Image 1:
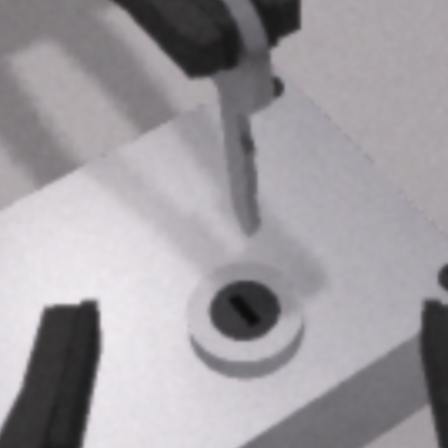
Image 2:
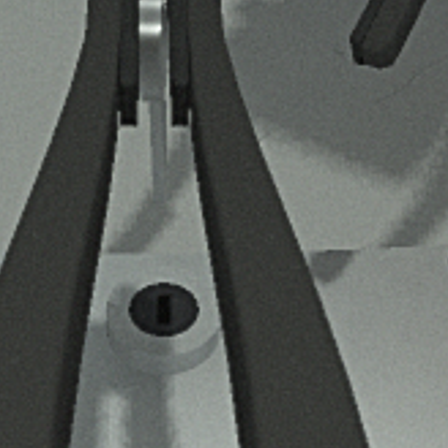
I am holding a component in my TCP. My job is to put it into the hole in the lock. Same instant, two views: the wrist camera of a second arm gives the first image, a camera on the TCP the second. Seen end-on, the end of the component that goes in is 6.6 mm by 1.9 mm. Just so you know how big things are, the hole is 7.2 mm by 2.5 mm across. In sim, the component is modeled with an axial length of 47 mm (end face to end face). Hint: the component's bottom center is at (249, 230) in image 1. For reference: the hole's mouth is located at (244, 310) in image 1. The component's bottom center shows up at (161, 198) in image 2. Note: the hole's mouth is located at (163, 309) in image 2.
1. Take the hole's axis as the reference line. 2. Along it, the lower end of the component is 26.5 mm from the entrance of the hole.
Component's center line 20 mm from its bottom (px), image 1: (239, 138)
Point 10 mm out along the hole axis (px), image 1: (241, 278)
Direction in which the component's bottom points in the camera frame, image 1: [0.07, 0.64, 0.77]
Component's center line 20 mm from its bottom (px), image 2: (158, 116)
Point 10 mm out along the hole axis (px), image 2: (164, 274)
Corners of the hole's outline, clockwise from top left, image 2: (156, 294), (170, 294), (170, 324), (157, 324)
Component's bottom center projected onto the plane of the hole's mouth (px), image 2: (160, 297)
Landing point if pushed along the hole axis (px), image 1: (256, 319)

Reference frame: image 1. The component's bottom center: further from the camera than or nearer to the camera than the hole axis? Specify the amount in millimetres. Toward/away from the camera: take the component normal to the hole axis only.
2 mm nearer

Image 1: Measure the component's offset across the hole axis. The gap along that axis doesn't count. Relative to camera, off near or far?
Near

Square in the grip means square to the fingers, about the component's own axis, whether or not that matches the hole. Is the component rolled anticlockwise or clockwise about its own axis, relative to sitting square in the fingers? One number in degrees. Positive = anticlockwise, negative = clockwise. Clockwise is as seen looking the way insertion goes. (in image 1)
-4.7

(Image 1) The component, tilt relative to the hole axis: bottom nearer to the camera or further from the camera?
Nearer

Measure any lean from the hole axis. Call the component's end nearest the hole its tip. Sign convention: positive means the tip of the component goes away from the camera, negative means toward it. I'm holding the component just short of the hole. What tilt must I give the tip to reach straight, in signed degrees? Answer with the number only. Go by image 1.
5.2

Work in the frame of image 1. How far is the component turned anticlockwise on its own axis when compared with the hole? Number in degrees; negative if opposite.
-4.8
